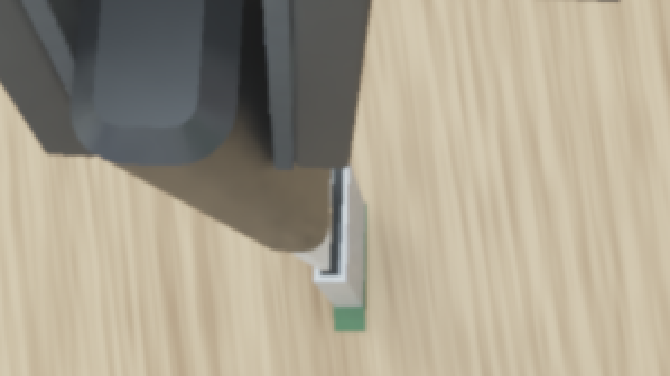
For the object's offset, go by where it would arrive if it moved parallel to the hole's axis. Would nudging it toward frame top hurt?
No

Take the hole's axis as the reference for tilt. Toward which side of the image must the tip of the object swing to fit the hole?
Right

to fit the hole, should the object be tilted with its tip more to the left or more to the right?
right

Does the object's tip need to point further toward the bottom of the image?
Yes

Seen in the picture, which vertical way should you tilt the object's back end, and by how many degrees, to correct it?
Up, 6°
